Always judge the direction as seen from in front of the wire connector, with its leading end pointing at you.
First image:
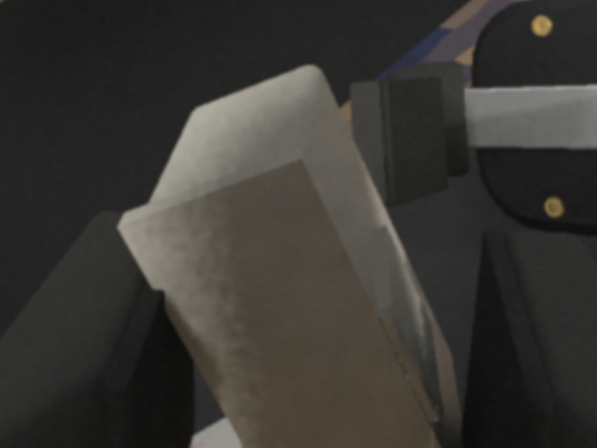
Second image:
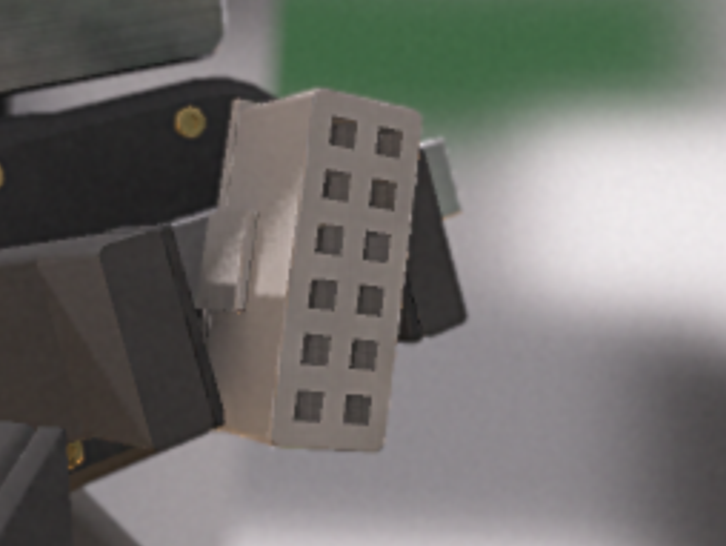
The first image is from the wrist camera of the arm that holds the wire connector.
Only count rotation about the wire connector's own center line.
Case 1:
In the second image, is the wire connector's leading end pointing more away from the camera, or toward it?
Toward
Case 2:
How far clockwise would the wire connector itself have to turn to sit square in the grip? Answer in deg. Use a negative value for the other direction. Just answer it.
-25.2
